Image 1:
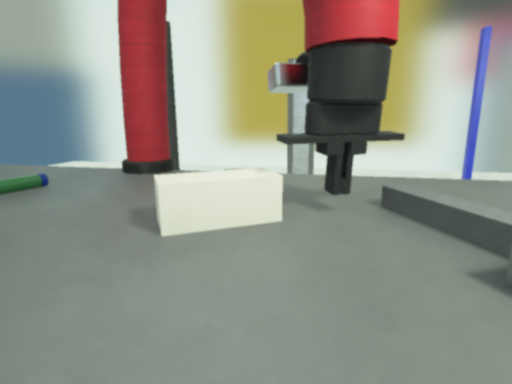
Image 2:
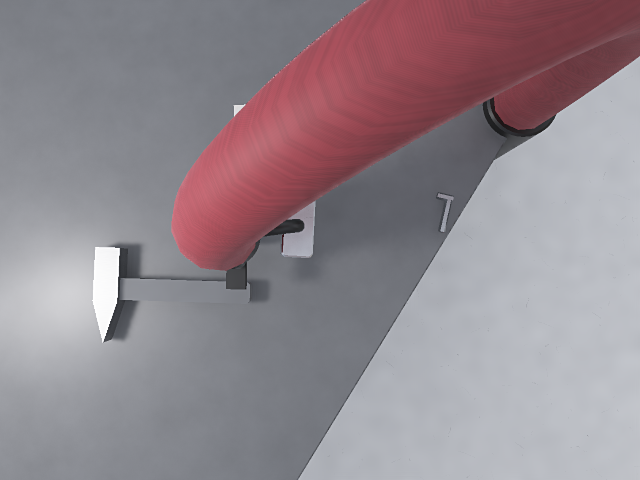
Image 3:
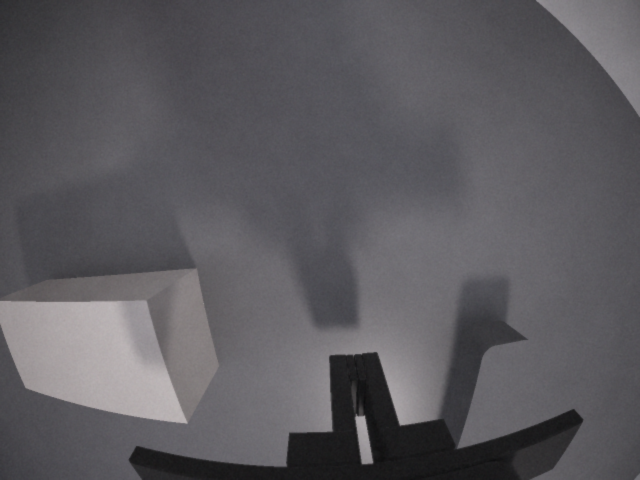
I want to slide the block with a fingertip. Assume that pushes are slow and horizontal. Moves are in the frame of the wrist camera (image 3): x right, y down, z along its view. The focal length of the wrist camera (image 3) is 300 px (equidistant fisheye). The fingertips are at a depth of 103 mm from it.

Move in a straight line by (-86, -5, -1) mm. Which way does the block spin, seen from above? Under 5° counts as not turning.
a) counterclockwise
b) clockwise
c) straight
c

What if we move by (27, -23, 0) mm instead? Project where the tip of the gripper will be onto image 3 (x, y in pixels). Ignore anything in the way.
(426, 310)

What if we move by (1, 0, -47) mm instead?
(377, 454)

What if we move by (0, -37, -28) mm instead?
(368, 286)

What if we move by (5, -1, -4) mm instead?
(368, 375)

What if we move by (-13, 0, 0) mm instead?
(319, 373)

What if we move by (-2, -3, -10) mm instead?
(350, 377)

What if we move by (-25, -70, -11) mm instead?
(278, 172)
